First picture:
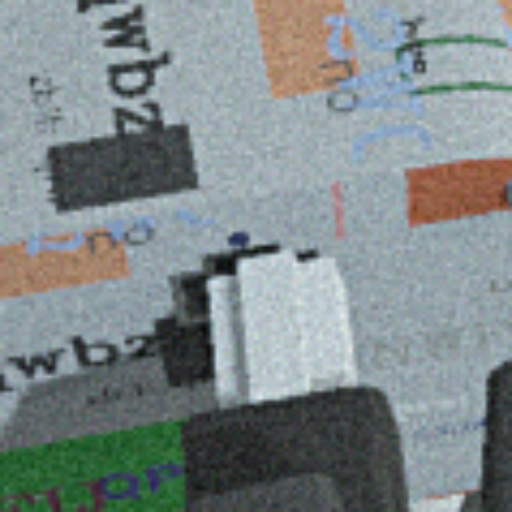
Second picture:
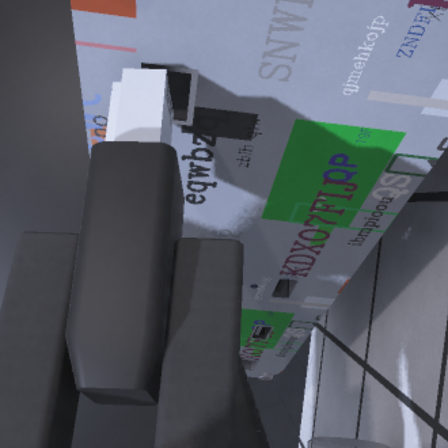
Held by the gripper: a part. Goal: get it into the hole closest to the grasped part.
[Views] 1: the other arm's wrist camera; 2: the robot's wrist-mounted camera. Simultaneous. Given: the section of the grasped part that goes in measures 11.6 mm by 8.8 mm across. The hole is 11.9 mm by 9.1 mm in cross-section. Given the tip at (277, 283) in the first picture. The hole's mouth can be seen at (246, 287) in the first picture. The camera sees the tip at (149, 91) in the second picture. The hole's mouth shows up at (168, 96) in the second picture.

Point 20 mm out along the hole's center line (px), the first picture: (280, 471)
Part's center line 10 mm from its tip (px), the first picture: (287, 377)
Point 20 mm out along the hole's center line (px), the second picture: (156, 197)
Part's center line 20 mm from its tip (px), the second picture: (138, 202)
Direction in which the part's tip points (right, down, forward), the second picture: [0.03, -0.92, 0.40]
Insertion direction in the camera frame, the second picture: [0.05, -0.88, 0.47]
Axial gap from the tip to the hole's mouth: 2.0 mm
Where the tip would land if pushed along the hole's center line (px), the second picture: (151, 81)
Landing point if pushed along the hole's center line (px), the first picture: (274, 265)

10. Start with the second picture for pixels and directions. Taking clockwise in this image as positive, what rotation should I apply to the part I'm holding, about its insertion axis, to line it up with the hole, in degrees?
+8°

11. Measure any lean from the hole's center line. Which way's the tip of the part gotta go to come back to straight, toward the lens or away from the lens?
Away

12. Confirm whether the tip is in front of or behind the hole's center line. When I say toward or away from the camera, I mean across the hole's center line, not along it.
In front

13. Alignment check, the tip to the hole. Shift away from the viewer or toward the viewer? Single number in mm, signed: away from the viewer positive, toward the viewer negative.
+2.7

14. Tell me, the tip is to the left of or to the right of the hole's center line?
Left

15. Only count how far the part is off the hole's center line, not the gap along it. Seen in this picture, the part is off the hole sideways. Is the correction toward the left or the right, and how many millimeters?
Toward the right, 3.1 mm
